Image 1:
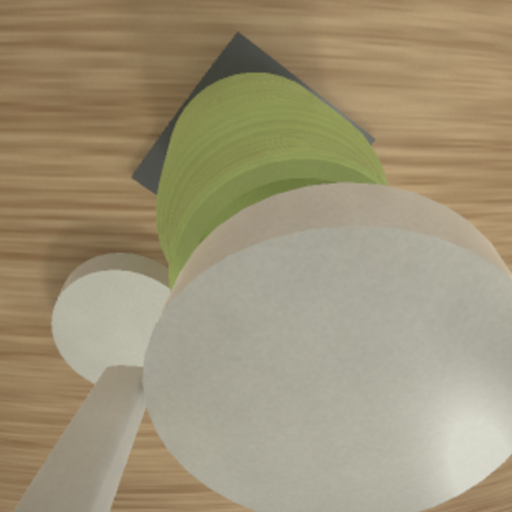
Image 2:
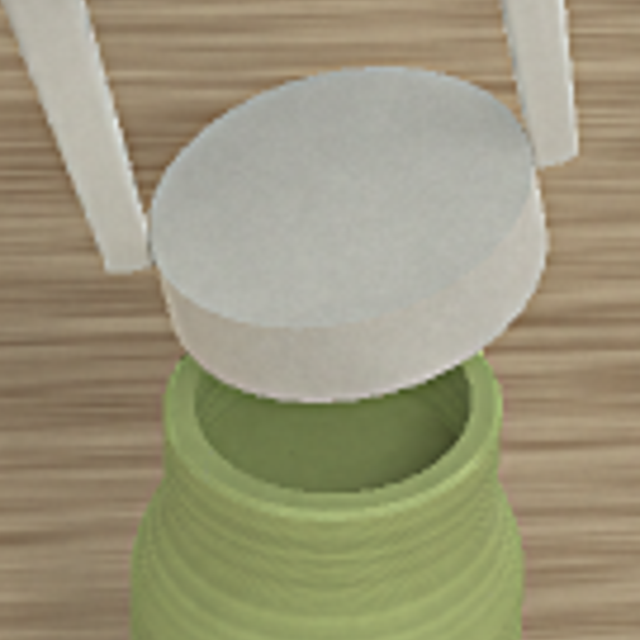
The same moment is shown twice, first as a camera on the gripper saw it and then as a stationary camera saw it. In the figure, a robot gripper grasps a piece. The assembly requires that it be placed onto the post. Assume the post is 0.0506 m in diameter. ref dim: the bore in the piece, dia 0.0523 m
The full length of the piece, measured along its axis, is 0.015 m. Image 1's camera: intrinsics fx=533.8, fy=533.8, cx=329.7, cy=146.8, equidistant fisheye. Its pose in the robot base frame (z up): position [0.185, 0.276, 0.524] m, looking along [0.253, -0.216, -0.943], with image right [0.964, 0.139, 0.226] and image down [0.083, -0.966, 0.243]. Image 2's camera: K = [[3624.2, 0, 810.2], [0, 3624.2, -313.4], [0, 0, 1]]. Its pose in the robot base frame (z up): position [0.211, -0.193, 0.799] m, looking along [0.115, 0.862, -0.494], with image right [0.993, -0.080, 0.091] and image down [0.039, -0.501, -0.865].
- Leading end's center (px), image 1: (344, 349)
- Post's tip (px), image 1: (297, 278)
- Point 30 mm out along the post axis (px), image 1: (333, 370)
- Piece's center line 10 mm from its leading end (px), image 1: (347, 390)
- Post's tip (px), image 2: (334, 398)
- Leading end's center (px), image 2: (358, 266)
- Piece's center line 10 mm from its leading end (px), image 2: (346, 215)
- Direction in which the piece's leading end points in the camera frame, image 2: [0.11, 0.83, 0.55]
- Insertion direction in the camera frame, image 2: [-0.09, 0.86, 0.49]
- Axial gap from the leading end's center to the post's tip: 25.0 mm
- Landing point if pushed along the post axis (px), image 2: (353, 396)
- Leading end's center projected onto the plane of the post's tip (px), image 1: (312, 276)

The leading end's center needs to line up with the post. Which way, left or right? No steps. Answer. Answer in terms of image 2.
Left

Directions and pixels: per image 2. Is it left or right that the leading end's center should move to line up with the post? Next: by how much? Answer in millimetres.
Left, 3.0 mm

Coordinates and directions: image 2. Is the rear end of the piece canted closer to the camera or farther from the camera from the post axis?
Closer

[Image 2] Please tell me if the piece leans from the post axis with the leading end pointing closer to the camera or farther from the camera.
Farther

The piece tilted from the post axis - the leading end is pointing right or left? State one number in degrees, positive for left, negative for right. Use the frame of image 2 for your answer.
-12

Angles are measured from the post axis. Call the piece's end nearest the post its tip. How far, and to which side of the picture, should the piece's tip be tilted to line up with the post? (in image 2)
12° to the left
